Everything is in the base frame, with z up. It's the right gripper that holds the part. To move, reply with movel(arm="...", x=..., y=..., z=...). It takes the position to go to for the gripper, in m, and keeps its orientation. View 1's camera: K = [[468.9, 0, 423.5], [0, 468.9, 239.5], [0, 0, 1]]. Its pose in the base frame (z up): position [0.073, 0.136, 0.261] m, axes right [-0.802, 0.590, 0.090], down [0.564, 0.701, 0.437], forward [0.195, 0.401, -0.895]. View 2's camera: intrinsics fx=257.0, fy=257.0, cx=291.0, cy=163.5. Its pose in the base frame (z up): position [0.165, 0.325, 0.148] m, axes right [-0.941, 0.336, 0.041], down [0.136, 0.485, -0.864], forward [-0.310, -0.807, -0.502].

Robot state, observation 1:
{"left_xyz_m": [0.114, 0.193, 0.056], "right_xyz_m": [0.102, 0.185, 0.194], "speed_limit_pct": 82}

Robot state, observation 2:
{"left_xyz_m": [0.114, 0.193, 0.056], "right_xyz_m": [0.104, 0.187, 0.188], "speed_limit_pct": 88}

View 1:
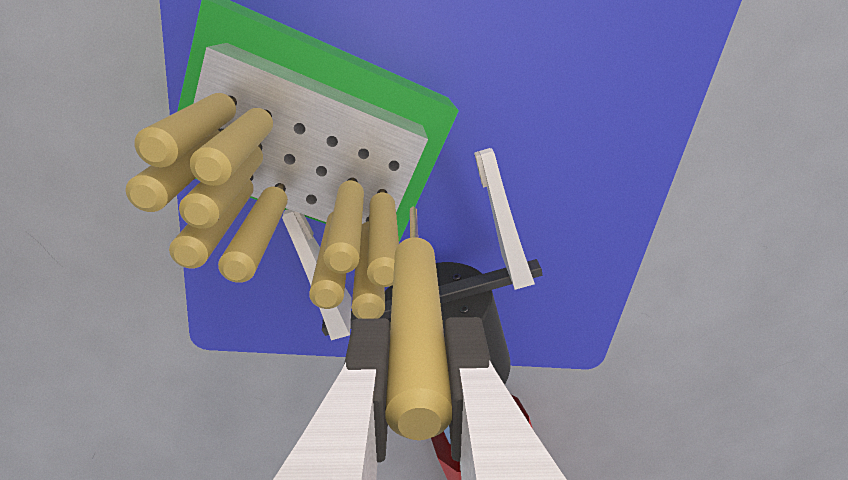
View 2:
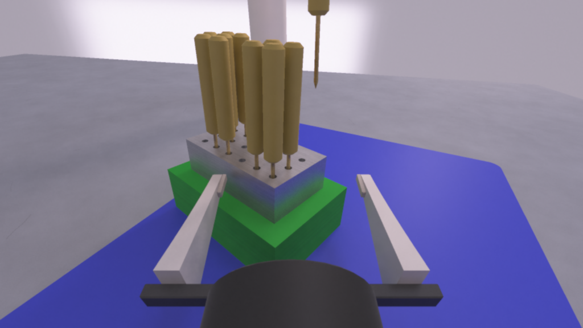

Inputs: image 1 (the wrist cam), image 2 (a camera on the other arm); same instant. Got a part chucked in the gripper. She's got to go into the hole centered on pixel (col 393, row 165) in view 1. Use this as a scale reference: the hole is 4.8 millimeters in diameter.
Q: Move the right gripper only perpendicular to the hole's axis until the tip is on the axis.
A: movel(arm="right", x=0.108, y=0.184, z=0.188)

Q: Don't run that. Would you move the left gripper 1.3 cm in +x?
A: movel(arm="left", x=0.127, y=0.193, z=0.056)
